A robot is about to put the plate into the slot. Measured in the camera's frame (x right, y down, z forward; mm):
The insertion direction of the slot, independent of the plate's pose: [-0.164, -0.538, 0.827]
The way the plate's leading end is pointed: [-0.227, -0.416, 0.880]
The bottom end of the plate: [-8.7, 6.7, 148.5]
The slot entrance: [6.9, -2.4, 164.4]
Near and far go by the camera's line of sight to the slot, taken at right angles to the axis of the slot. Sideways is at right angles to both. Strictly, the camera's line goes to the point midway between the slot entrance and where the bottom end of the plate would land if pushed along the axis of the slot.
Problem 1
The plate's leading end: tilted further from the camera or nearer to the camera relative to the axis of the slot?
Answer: further

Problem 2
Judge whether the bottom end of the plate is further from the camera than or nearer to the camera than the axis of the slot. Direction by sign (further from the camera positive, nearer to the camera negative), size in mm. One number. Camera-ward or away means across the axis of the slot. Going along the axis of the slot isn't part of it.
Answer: -5.2

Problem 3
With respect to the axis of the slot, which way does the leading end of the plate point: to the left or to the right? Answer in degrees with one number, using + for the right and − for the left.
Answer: -5

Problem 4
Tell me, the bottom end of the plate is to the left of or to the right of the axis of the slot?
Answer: left
